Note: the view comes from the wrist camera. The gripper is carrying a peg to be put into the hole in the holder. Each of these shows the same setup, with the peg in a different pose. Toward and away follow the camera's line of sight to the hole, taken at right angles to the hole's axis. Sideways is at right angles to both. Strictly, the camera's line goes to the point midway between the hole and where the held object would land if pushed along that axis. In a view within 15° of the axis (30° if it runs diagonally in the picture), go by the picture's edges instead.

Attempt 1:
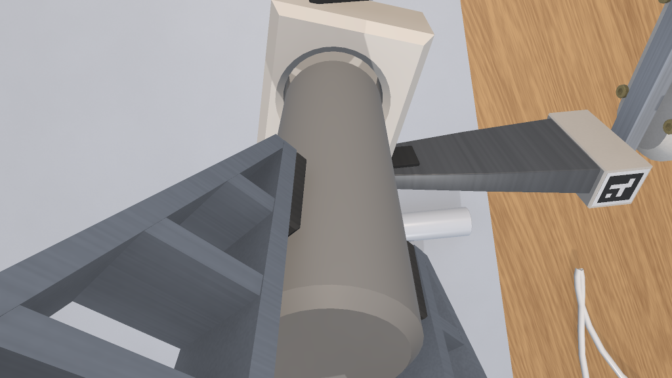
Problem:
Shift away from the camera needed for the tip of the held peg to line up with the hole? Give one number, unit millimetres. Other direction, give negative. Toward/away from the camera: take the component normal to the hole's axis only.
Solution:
0.0
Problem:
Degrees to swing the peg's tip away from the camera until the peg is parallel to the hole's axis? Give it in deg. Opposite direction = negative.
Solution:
0
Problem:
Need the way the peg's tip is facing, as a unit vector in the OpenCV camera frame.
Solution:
[0.00, -0.63, 0.78]

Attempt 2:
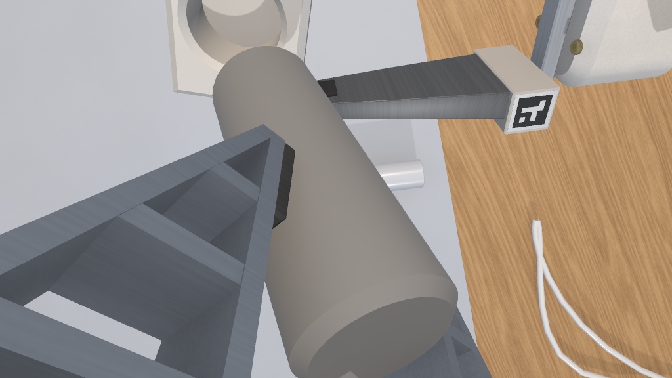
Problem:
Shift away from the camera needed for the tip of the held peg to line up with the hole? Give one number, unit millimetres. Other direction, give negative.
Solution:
-2.5
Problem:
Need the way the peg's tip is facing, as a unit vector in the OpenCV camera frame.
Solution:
[-0.35, -0.64, 0.68]

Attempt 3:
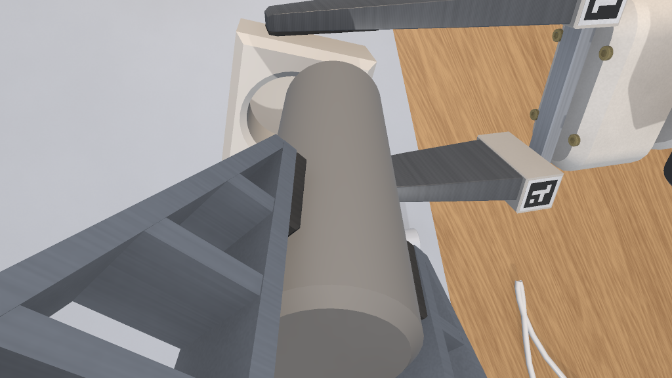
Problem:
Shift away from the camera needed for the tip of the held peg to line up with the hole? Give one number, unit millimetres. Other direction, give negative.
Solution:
8.4
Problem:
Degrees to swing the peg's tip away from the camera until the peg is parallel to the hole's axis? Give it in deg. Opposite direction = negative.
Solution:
5
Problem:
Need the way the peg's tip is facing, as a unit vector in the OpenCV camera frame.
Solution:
[0.00, -0.63, 0.78]

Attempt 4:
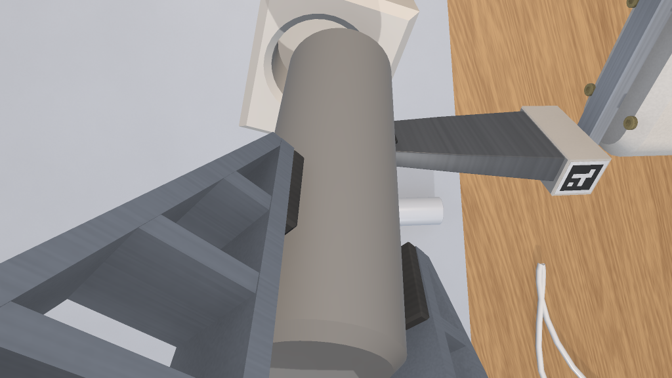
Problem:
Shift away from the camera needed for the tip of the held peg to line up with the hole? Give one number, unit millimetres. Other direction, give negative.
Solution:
4.9
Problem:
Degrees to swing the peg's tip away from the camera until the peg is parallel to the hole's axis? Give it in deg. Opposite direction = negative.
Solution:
11
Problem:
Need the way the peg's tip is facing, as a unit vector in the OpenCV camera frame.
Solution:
[0.05, -0.77, 0.64]

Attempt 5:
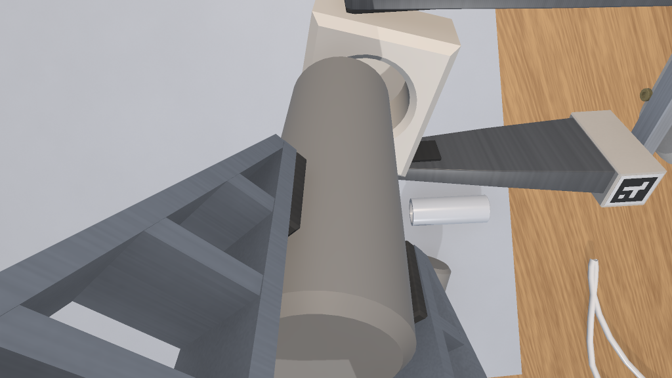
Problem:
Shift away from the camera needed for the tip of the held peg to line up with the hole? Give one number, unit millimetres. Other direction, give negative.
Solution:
6.8
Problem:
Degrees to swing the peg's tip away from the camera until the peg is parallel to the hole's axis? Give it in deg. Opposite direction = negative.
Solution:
-2
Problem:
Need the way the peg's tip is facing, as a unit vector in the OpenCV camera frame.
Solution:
[0.04, -0.65, 0.76]

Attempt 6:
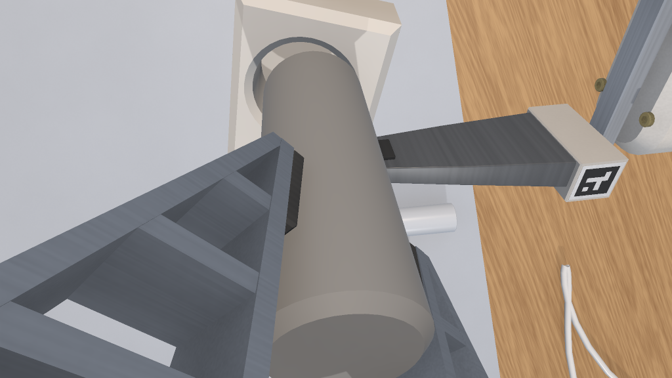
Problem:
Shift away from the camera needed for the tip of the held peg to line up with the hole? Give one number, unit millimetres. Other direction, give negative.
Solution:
1.2
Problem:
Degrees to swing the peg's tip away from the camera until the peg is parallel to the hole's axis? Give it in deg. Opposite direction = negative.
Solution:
2
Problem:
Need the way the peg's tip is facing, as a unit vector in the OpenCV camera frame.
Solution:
[-0.10, -0.66, 0.74]

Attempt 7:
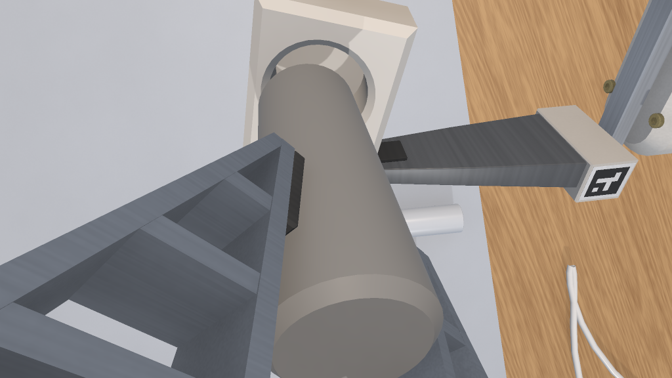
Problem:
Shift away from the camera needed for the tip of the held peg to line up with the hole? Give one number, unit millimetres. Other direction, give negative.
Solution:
-2.3
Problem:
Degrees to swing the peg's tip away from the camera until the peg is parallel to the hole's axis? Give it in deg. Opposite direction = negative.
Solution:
-2
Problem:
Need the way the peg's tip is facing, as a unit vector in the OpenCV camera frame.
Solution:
[-0.14, -0.60, 0.79]

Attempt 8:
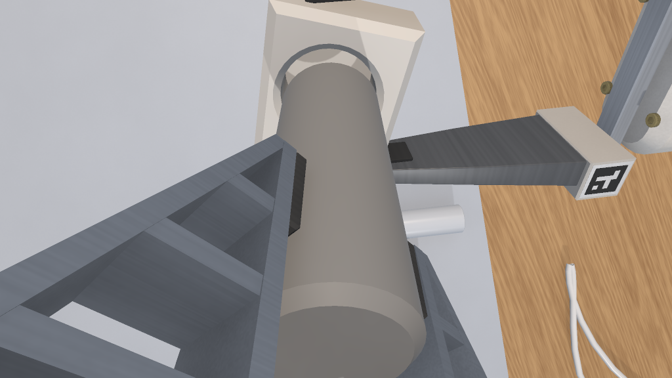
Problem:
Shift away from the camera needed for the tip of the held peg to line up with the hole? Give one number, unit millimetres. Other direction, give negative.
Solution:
0.3
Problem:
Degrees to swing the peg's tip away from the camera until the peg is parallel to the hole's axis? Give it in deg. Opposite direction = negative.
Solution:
0
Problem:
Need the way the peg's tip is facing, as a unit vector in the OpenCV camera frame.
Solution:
[-0.02, -0.62, 0.79]
